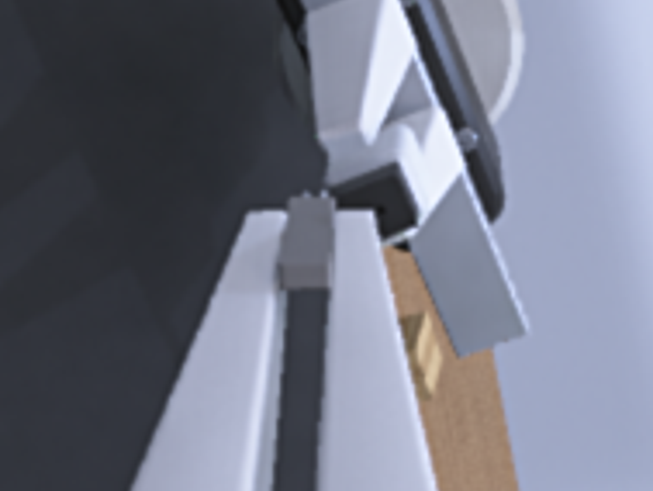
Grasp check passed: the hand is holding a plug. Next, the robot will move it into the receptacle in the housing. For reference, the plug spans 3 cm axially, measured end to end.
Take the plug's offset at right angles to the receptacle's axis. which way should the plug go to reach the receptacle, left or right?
right
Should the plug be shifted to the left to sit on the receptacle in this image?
No
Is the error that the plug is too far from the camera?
No
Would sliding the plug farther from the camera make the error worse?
No
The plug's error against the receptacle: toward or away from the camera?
Toward
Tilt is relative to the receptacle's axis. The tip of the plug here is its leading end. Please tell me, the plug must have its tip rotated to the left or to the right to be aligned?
To the right.
